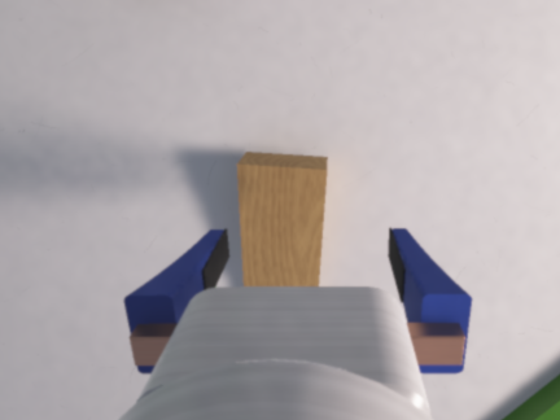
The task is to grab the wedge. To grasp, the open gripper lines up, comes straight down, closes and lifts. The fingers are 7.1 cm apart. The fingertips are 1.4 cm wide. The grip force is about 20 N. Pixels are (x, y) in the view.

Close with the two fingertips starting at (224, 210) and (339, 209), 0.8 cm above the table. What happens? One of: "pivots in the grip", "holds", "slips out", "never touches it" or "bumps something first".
holds
